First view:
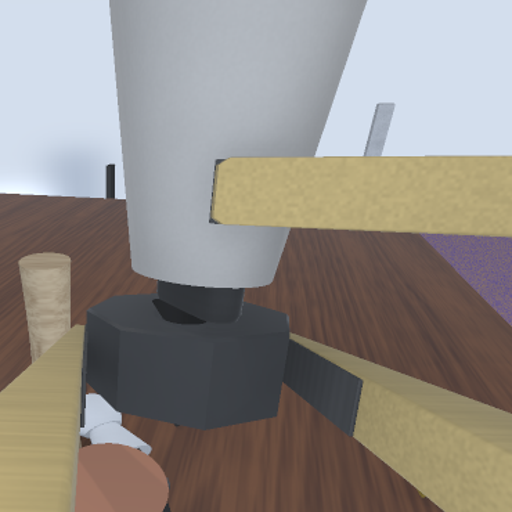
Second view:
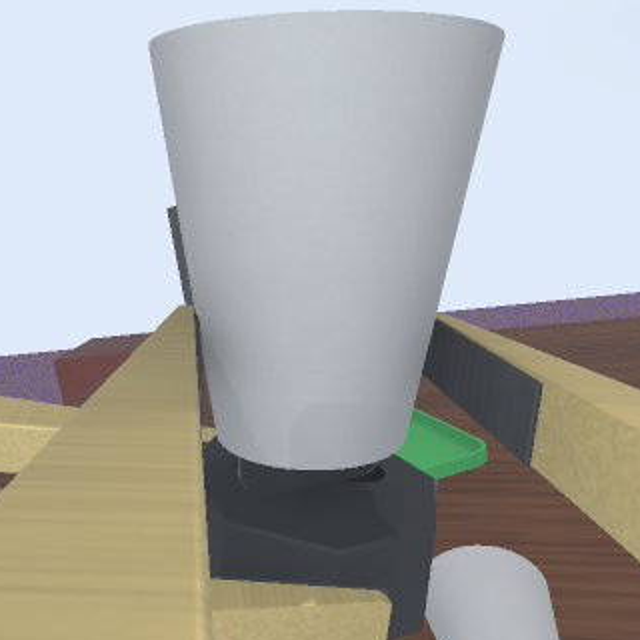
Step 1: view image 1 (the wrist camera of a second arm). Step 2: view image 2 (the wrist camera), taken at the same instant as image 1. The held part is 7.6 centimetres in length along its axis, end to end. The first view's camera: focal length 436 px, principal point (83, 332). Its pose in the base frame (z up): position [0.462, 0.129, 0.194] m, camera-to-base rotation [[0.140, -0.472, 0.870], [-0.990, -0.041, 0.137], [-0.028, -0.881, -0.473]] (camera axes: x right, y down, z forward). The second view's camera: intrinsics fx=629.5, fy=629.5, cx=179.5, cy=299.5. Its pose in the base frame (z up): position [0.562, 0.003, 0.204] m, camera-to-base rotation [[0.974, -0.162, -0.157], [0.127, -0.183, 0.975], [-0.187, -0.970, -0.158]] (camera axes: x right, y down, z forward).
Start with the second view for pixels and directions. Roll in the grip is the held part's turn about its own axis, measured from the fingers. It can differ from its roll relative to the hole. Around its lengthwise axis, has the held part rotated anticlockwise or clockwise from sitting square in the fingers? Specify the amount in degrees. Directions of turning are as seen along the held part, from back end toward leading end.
20° anticlockwise

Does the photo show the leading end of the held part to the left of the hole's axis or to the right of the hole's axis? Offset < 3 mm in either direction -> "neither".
neither

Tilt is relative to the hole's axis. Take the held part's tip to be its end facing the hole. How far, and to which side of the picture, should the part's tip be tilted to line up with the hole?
2° to the left

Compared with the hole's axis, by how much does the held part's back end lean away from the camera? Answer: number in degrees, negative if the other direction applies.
-1

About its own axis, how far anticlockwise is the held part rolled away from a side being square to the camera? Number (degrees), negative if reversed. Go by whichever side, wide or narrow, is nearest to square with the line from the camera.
32

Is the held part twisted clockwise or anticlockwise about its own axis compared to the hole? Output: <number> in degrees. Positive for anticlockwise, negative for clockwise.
20

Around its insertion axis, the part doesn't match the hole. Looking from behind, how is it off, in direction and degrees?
Counter-clockwise by 20°

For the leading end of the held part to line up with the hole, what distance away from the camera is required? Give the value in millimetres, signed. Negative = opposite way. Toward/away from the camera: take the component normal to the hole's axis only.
4.2
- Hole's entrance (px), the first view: (176, 309)
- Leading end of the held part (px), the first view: (194, 307)
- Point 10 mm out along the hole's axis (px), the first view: (180, 269)
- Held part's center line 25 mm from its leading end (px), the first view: (206, 200)
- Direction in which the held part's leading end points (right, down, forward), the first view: [-0.03, 0.95, 0.31]
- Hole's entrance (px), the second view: (310, 468)
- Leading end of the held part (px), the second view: (308, 473)
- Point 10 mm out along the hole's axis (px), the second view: (314, 421)
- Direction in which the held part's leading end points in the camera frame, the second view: [0.01, 0.98, 0.21]
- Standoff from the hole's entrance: 1.0 mm
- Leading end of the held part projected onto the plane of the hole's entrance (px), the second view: (308, 478)
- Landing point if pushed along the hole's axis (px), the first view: (194, 311)

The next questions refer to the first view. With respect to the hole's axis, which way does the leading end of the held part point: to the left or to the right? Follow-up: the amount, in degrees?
1° left
